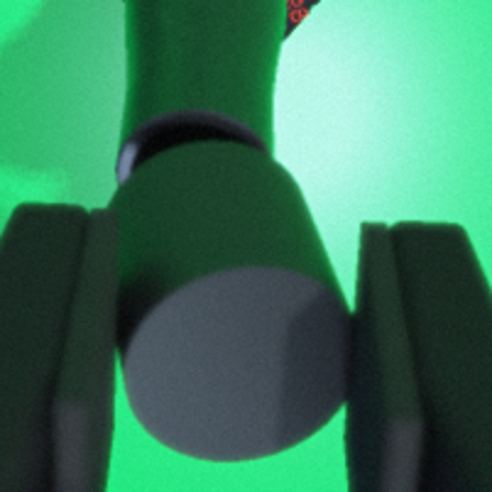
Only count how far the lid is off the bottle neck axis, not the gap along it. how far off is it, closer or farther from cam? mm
closer, 1.0 mm
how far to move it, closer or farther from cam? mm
farther, 1.0 mm
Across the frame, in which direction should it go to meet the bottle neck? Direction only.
left
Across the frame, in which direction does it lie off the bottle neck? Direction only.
right
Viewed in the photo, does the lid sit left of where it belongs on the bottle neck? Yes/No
No
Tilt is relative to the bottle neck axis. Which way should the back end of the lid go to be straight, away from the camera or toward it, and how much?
Away from the camera, 6 degrees.
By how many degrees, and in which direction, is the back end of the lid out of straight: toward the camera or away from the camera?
6°, toward the camera
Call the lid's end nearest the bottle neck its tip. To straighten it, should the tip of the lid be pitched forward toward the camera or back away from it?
The tip should be pitched forward toward the camera.
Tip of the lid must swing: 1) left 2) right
2
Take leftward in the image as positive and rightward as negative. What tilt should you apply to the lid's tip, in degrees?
-11°
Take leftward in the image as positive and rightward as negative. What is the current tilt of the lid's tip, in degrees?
11°
